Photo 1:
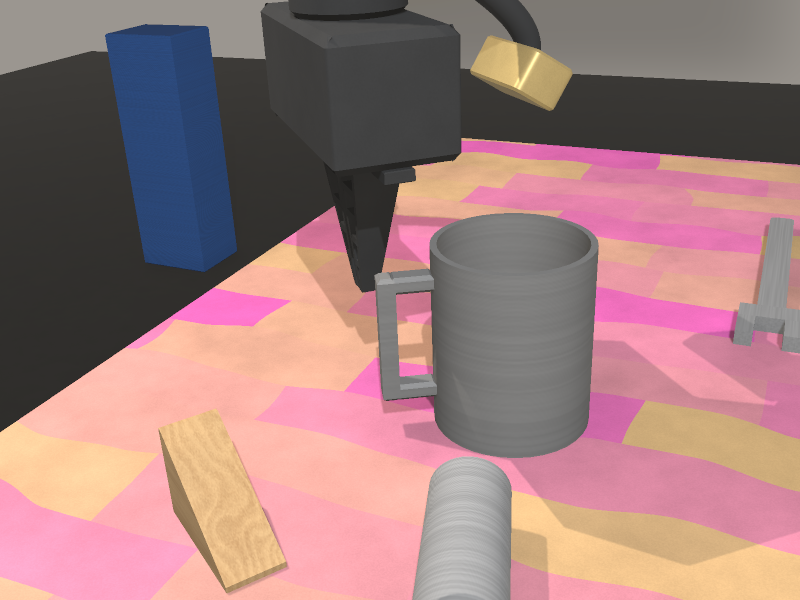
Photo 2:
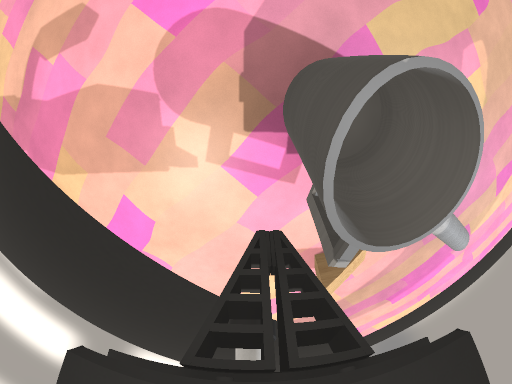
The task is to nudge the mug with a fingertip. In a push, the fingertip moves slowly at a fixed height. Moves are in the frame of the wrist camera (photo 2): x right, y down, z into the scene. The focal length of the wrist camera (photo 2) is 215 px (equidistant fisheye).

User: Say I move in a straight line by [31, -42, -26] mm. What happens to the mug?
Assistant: It slides, and turns clockwise by about 5° (seen from above).

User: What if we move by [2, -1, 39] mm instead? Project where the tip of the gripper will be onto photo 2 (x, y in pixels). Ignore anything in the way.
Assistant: [268, 224]

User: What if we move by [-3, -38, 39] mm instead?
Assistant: [262, 175]

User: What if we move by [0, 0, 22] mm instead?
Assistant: [266, 229]

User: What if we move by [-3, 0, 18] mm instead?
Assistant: [263, 230]

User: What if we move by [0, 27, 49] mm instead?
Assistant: [264, 255]

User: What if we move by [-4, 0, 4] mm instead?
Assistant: [262, 234]

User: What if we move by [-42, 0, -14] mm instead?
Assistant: [190, 239]

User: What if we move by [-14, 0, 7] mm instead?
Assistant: [245, 233]
